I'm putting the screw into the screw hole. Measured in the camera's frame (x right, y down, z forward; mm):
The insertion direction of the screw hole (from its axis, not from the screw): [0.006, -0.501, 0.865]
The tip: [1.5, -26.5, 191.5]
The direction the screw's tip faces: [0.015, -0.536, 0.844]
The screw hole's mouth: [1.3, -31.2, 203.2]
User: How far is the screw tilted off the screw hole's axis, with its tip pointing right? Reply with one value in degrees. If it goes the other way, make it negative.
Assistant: 1
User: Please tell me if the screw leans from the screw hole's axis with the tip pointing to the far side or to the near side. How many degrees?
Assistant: Near side, 2 degrees
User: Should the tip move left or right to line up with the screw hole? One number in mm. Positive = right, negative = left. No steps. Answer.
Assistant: -0.3
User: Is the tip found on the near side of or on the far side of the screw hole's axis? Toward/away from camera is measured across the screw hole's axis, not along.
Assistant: Near side
